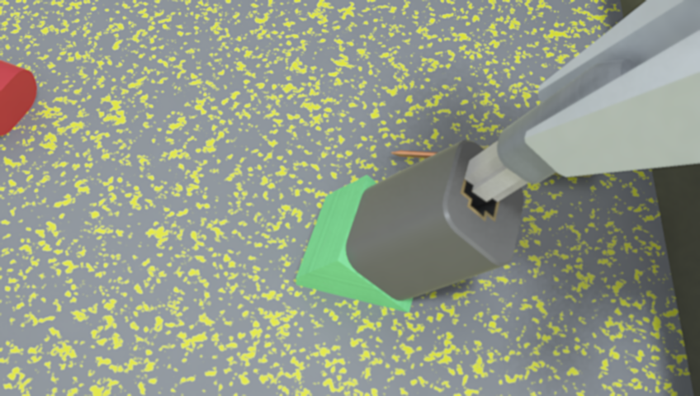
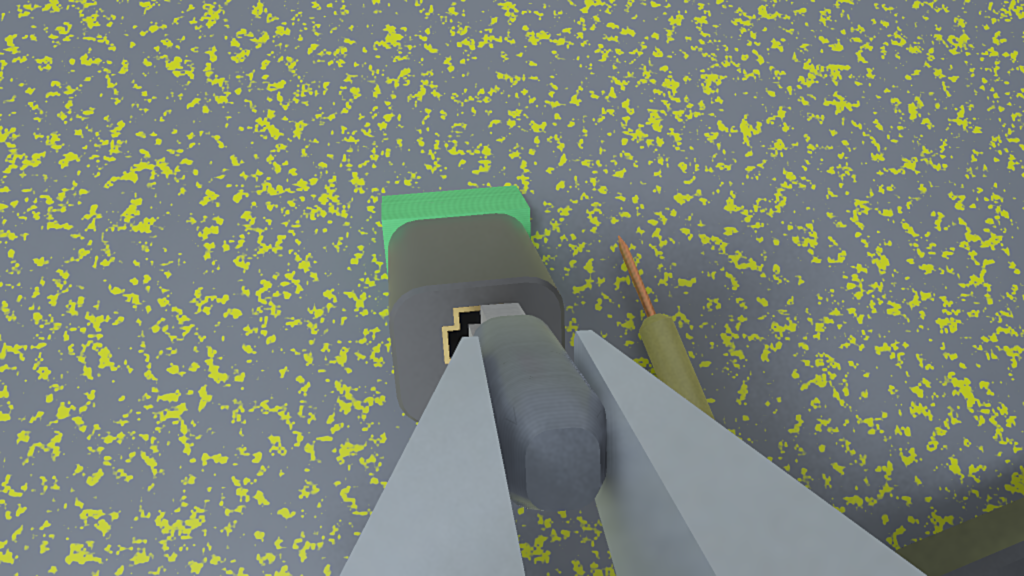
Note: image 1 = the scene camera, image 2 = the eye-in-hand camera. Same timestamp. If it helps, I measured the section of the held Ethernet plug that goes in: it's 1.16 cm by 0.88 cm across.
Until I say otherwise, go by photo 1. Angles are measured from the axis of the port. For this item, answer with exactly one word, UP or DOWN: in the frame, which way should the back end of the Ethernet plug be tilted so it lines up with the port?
DOWN

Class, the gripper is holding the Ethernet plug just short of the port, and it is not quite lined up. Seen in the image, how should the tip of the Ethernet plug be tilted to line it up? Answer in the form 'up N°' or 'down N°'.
up 7.3°

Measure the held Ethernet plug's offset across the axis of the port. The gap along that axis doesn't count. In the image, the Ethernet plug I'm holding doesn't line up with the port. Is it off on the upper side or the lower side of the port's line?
upper

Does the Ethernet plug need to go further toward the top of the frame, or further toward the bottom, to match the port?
Further toward the bottom

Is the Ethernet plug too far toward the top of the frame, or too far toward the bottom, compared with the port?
Too far toward the top

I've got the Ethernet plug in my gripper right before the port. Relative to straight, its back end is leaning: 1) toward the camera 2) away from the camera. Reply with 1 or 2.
1

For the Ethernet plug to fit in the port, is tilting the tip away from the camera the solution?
No

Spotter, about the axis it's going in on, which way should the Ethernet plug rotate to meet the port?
Counterclockwise

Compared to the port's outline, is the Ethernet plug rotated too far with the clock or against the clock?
with

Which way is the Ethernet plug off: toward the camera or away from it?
Away from the camera, 1.9 mm.
